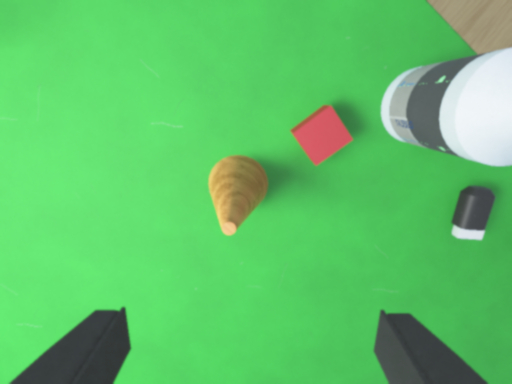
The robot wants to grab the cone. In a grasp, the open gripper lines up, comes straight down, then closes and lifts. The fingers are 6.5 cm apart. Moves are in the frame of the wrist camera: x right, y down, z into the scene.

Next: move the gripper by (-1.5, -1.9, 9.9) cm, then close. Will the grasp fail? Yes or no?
No
